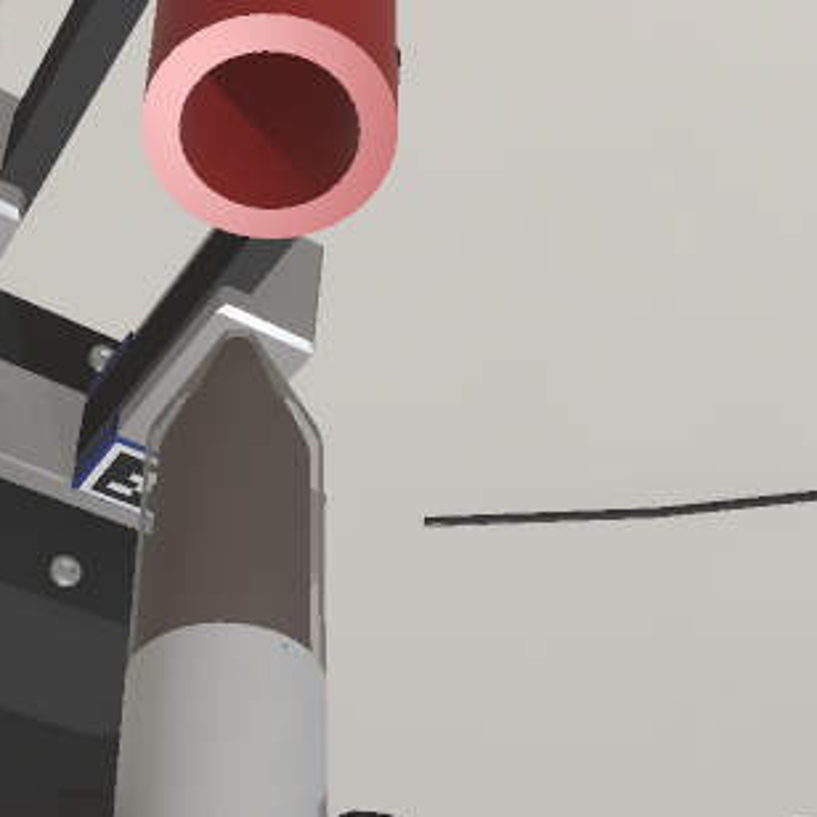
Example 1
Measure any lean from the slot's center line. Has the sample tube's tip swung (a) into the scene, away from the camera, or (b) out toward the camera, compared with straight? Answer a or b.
a
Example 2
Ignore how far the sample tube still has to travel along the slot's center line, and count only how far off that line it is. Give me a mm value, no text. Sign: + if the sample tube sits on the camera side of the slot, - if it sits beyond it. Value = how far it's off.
-11.7
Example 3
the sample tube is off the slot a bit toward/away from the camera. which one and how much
away, 11.7 mm
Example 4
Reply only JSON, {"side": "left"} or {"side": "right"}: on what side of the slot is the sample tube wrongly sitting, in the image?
{"side": "left"}
